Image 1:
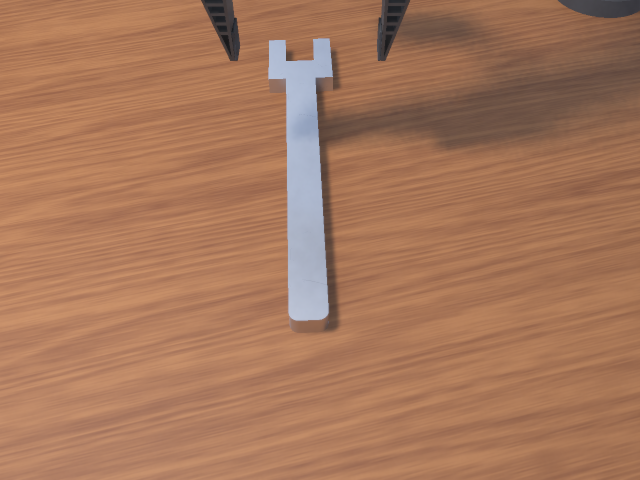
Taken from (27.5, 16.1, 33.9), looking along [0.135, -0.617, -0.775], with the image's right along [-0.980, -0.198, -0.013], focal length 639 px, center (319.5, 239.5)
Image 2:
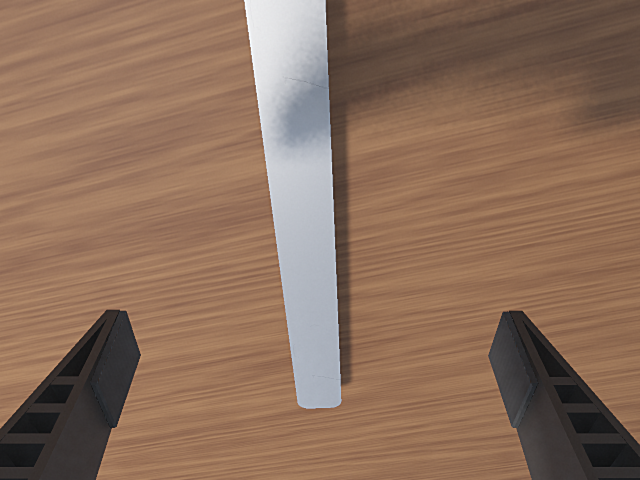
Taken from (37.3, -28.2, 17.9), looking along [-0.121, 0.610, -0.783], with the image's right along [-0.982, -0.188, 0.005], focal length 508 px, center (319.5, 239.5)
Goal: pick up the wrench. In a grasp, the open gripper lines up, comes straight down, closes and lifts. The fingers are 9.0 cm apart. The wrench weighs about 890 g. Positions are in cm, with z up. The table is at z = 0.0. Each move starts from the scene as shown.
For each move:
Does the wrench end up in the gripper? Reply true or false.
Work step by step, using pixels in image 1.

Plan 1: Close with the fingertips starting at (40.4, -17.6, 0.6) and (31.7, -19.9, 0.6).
Open fingertips: (246, 154) and (364, 148)
Their height above the table: 0.6 cm
Way in: clear.
The fingers overlap it by 0.9 cm from their tips.
Width at the pads: 2.4 cm
Once gripped, the pads press on it head-on.
Weight: about 890 g
Center of mass: (303, 147), 0.4 cm horizontally from the middle of where it's gripped
The pads can hold that.
Answer: true

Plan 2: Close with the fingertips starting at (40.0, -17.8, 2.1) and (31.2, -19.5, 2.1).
Open fingertips: (250, 137) and (371, 138)
Their height above the table: 2.1 cm
Way in: clear.
Between the pads: nothing. They close 0.6 cm short of it.
Answer: false

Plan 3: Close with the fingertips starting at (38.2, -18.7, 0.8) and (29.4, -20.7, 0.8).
Open fingertips: (277, 145) and (395, 142)
Their height above the table: 0.8 cm
Way in: clear.
The fingers overlap it by 0.6 cm from their tips.
Width at the pads: 2.3 cm
Once gripped, the pads press on it head-on.
Weight: about 890 g
Center of mass: (303, 147), 0.2 cm horizontally from the middle of where it's gripped
The pads can hold that.
Answer: true

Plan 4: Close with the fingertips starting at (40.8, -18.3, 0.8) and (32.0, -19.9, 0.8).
Open fingertips: (243, 145) and (361, 145)
Their height above the table: 0.8 cm
Way in: clear.
The fingers overlap it by 0.6 cm from their tips.
Width at the pads: 2.4 cm
Once gripped, the pads press on it head-on.
Weight: about 890 g
Center of mass: (303, 147), 0.2 cm horizontally from the middle of where it's gripped
The pads can hold that.
Answer: true

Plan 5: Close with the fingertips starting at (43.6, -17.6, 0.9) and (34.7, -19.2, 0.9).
Open fingertips: (205, 145) and (324, 146)
Their height above the table: 0.9 cm
Way in: clear.
The fingers overlap it by 0.5 cm from their tips.
Width at the pads: 2.4 cm
Once gripped, the pads press on it head-on.
Weight: about 890 g
Center of mass: (303, 147), 0.1 cm horizontally from the middle of where it's gripped
The pads can hold that.
Answer: true

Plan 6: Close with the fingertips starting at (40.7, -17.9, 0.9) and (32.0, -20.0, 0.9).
Open fingertips: (243, 147) and (361, 143)
Their height above the table: 0.9 cm
Way in: clear.
The fingers overlap it by 0.5 cm from their tips.
Width at the pads: 2.3 cm
Once gripped, the pads press on it head-on.
Weight: about 890 g
Center of mass: (303, 147), 0.0 cm horizontally from the middle of where it's gripped
The pads can hold that.
Answer: true
